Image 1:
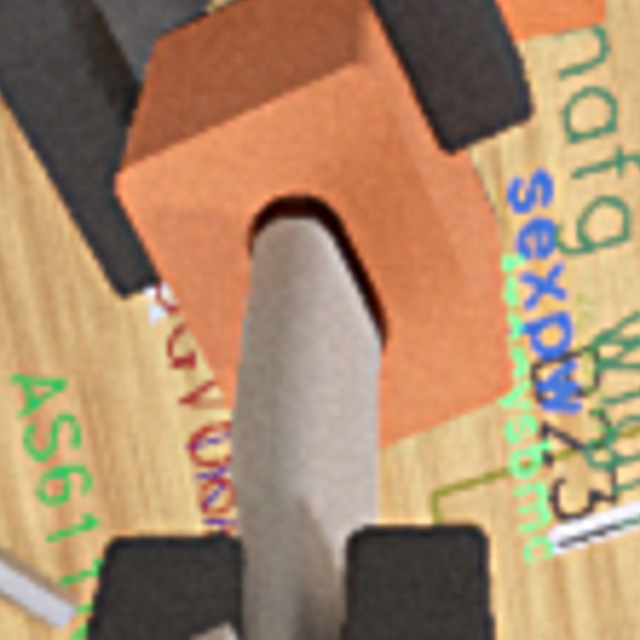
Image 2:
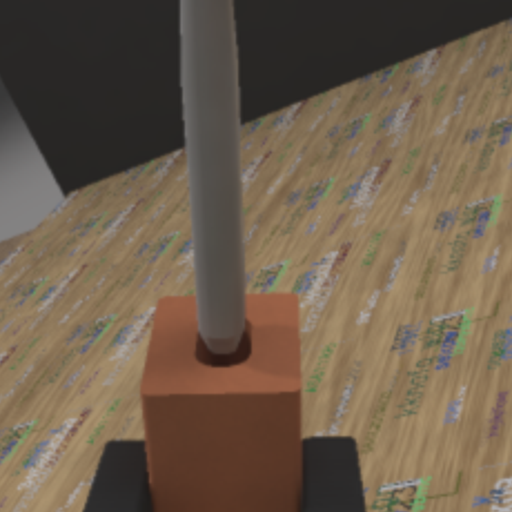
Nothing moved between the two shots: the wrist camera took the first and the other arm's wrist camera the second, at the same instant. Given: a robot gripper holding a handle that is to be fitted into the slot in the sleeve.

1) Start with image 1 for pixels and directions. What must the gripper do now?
It's lined up and straight, so push it straight in.
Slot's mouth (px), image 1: [318, 285]
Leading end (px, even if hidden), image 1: [316, 283]
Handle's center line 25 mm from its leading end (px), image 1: [308, 413]
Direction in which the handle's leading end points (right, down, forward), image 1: [0.06, -0.49, 0.87]
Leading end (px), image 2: [224, 339]
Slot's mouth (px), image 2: [224, 340]
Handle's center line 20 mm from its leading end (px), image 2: [217, 203]
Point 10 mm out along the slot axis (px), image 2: [220, 274]
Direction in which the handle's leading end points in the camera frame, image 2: [0.07, 0.80, 0.59]
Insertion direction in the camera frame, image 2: [0.07, 0.80, 0.59]
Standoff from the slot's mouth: 0 mm
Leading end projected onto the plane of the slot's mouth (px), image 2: [224, 340]
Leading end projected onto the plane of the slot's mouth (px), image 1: [317, 283]
